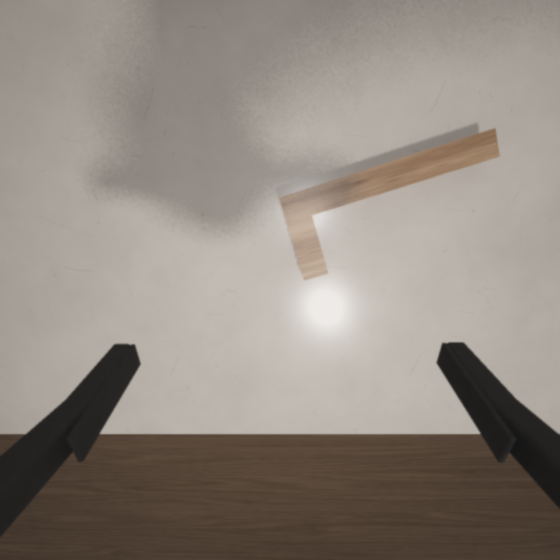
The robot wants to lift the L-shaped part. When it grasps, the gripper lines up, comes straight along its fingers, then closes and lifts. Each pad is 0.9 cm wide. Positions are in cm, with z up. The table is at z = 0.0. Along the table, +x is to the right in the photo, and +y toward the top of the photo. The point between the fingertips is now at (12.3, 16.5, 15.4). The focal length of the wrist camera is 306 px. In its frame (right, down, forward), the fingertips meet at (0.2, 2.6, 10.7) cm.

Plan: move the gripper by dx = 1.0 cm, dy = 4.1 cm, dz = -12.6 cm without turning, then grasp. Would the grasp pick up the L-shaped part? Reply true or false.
false

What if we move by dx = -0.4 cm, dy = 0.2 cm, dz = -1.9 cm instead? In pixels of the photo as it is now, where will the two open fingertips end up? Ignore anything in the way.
(149, 327) and (405, 326)
